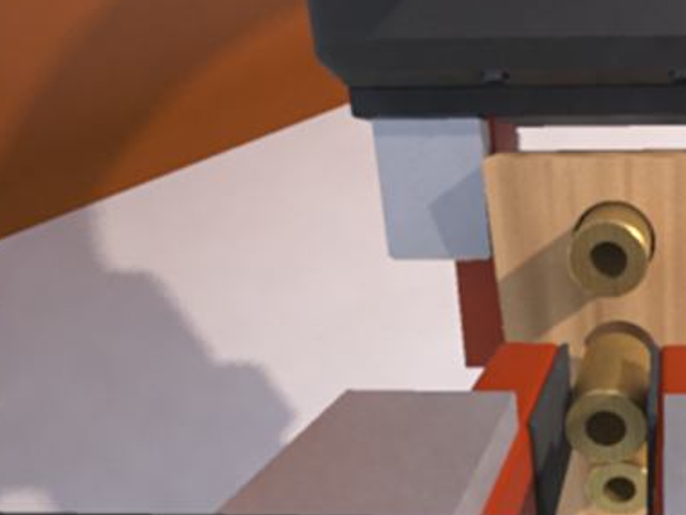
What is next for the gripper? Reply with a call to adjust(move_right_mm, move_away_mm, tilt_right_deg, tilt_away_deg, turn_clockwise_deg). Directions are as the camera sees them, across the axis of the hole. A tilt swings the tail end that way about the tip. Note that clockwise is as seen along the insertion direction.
adjust(0.2, 0.4, 0, 0, 0)
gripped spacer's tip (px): (617, 364)
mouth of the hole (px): (619, 355)
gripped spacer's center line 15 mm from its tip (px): (610, 403)
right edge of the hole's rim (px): (657, 362)
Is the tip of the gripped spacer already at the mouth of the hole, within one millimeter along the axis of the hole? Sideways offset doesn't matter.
no
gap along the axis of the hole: 5 mm
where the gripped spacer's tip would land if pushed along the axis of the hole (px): (619, 353)
